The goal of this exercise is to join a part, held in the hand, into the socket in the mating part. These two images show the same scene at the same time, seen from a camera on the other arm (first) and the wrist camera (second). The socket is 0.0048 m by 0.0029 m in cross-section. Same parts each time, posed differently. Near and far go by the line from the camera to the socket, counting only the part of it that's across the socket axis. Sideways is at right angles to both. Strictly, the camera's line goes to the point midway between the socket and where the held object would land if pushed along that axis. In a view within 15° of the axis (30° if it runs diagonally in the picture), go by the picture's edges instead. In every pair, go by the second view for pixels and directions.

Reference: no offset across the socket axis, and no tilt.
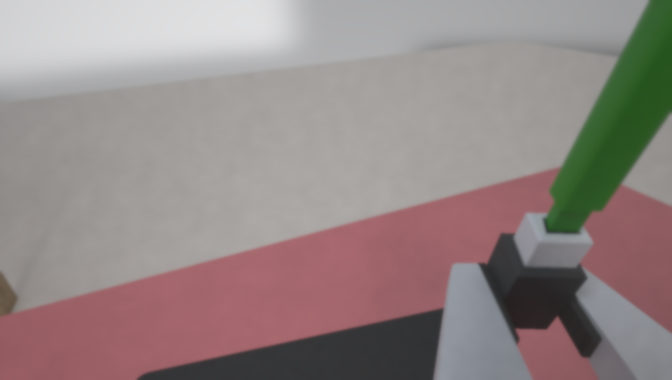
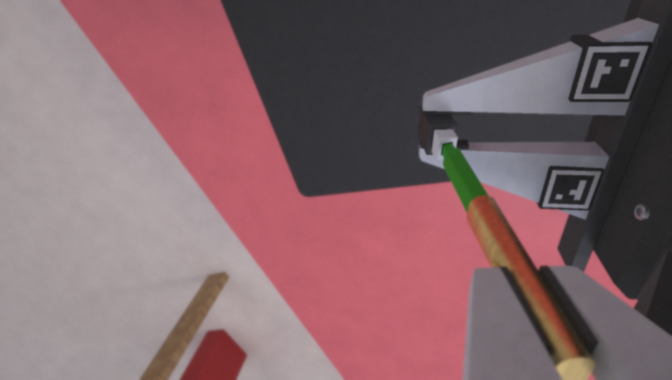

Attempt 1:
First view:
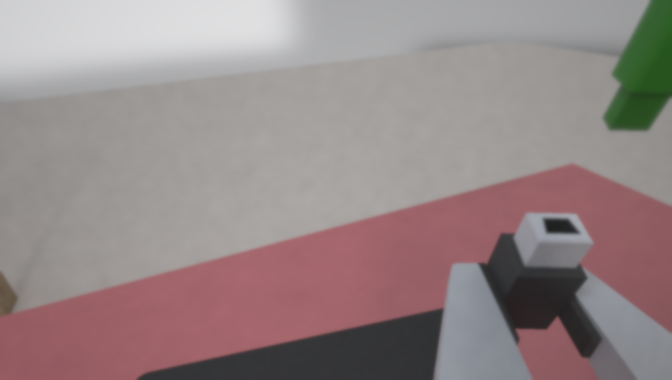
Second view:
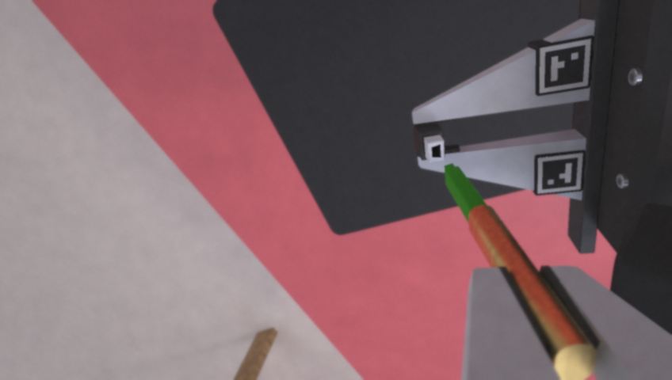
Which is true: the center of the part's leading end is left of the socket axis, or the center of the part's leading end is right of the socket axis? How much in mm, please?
Right, 0.1 mm

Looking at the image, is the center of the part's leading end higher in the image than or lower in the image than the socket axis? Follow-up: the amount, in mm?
Higher, 0.1 mm
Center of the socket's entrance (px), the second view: [436, 151]

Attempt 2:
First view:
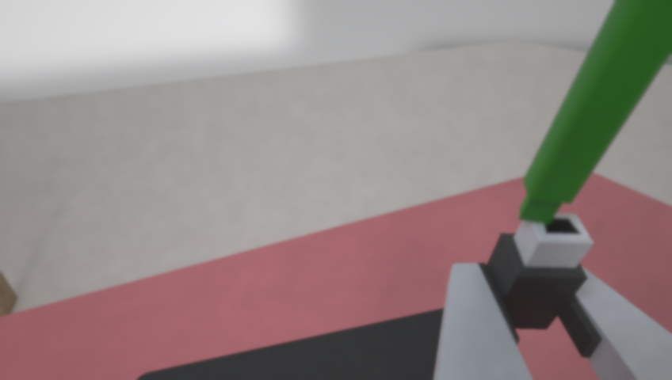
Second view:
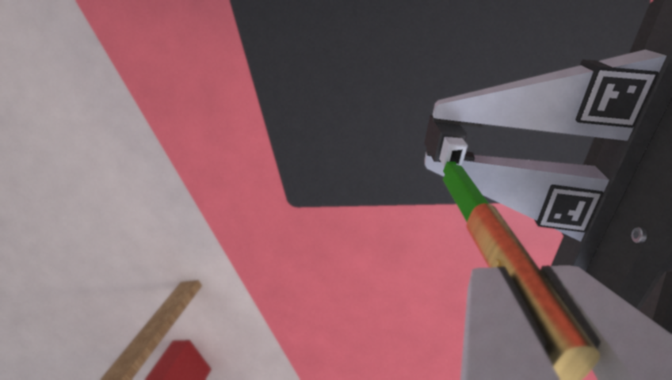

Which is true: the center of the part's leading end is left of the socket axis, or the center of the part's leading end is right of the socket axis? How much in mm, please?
Left, 3.5 mm

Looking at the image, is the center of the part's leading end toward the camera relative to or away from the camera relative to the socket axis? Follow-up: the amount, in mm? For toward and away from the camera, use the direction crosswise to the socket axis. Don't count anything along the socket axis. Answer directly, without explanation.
Away, 1.8 mm
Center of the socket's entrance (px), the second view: [455, 156]

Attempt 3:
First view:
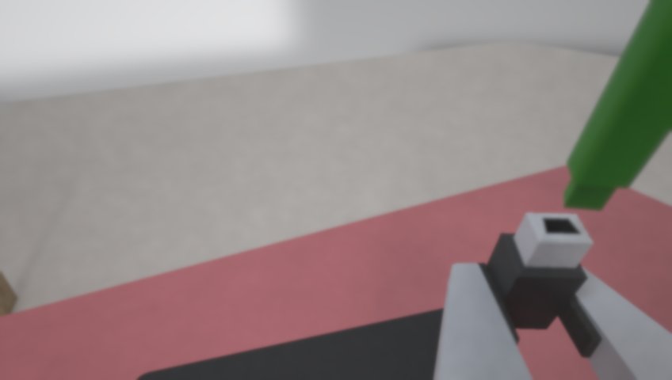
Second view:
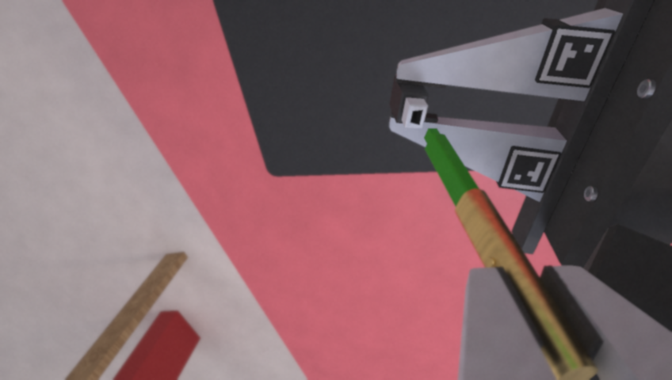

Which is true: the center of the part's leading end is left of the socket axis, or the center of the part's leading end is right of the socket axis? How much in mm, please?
Right, 1.3 mm

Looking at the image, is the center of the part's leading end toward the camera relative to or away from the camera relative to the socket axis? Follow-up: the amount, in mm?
Away, 3.2 mm
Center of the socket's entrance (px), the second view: [416, 117]

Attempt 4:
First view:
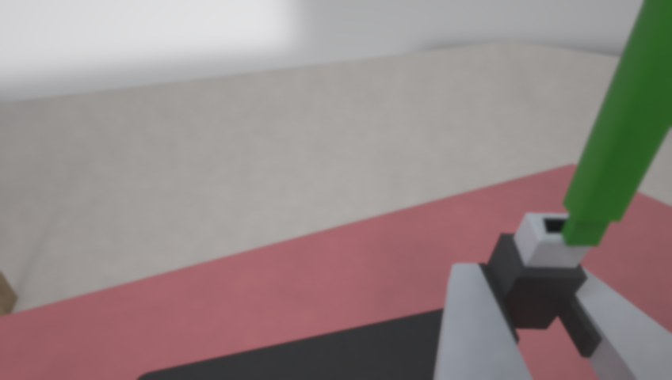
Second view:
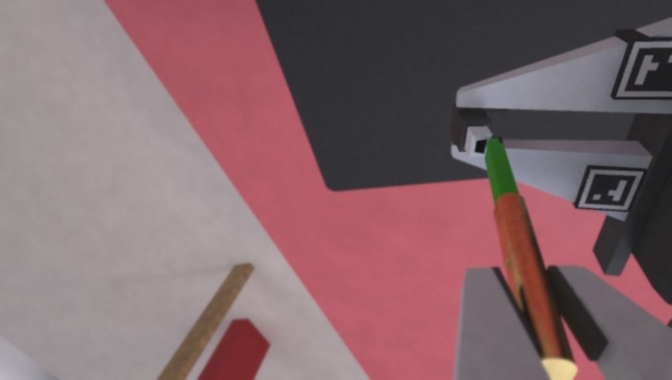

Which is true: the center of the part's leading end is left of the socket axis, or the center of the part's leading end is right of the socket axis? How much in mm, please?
Right, 3.2 mm
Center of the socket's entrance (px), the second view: [480, 146]

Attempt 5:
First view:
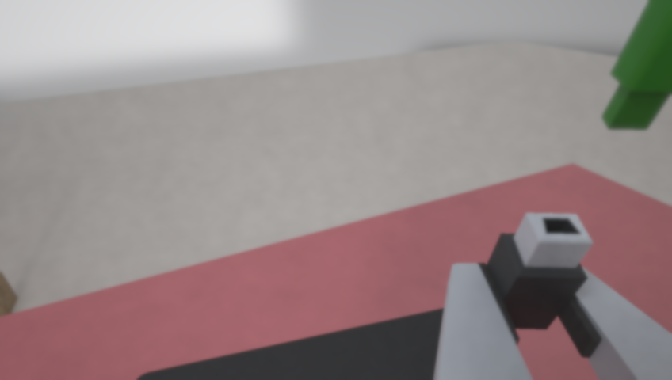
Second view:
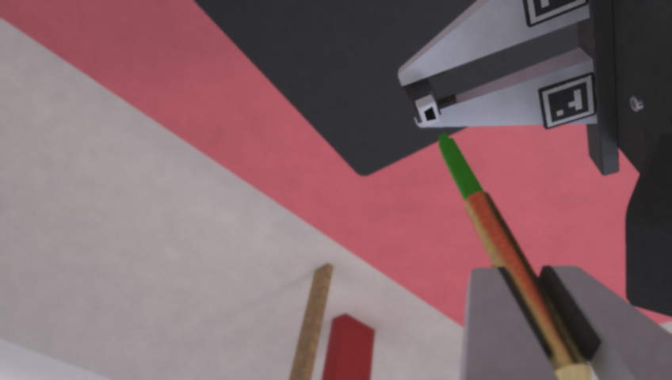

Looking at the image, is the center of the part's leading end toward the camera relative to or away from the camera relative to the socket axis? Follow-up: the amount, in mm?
0.0 mm
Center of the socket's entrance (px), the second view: [429, 114]
